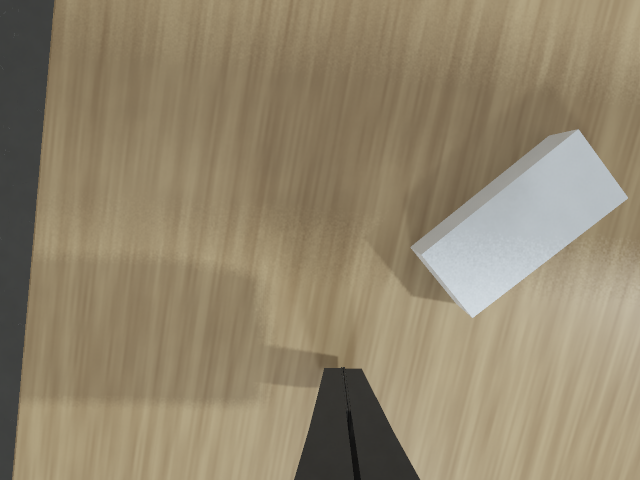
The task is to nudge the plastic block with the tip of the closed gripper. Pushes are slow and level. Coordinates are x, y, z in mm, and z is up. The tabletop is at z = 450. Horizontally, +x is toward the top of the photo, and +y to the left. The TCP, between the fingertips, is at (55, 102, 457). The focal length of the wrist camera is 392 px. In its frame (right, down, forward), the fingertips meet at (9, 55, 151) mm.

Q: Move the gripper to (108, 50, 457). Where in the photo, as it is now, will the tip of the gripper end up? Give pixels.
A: (484, 248)

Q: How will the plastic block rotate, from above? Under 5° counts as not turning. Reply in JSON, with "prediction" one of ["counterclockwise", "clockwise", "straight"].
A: {"prediction": "straight"}
